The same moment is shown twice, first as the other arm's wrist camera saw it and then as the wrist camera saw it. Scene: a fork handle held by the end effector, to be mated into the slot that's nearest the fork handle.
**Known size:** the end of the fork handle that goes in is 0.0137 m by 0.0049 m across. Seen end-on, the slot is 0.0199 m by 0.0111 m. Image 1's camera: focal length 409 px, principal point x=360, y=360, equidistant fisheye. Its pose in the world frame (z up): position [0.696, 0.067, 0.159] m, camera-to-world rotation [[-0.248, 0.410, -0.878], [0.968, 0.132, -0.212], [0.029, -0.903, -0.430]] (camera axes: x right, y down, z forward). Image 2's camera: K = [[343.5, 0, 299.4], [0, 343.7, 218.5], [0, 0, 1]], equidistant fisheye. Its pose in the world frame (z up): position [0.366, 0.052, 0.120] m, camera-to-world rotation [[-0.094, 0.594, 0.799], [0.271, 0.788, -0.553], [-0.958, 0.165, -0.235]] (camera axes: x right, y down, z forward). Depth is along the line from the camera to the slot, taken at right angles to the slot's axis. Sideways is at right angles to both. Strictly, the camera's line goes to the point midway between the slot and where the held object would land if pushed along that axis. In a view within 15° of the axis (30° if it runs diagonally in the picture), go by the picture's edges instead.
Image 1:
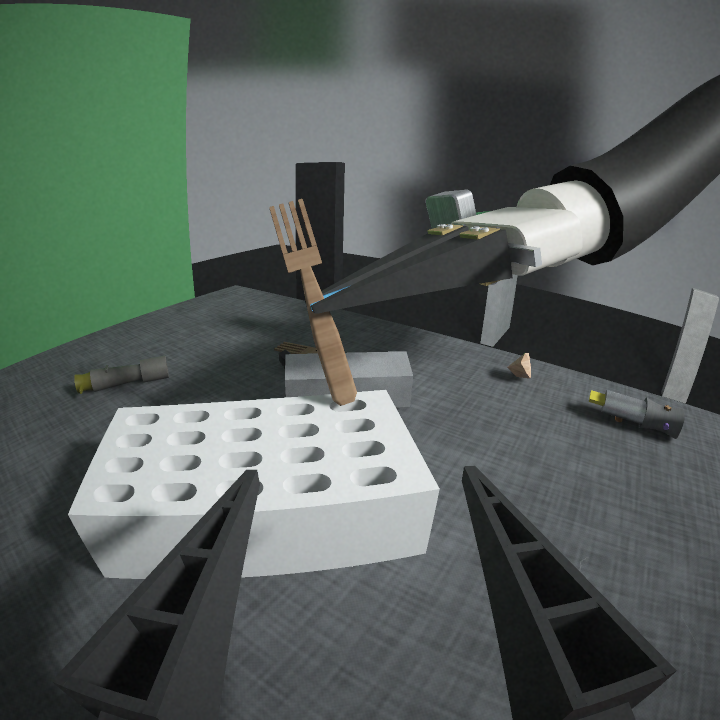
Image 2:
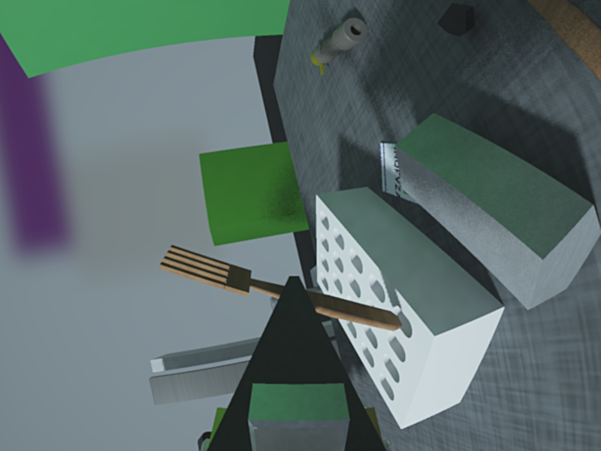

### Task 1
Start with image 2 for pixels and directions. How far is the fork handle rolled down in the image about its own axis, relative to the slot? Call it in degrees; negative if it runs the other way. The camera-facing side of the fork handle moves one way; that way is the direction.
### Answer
-4
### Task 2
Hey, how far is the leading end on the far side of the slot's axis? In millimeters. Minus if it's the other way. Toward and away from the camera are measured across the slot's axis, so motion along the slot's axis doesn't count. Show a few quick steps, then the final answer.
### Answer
Image 2: leading end at x=398, y=322, slot at x=402, y=321
Image 1: leading end at x=347, y=403, slot at x=348, y=405
Let g be the gap along the axis, d the offset away from image 2's camera, and s the offset downward in image 2
s ≈ -0.1 mm
In image 2 it looks 1.7 mm out along the axis: 0.9 g + 0.44 d = 1.7
In image 1 it looks 1.1 mm out along the axis: 0.85 g - 0.47 d - 0.25 s = 1.1
Solving: g = 1.6 mm, d = 0.6 mm
Answer: 0.6
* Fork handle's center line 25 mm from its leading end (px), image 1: x=333, y=358
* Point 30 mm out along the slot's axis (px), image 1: x=349, y=354
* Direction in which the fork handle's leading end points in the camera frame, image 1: [0.29, 0.95, 0.08]
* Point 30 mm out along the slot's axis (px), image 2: x=345, y=338
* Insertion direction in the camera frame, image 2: [0.96, -0.16, 0.23]
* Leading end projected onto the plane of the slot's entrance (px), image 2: x=401, y=321
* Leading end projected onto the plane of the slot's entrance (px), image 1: x=347, y=405
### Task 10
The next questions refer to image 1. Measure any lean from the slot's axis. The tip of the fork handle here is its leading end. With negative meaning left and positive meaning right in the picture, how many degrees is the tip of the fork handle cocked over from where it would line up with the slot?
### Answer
18°
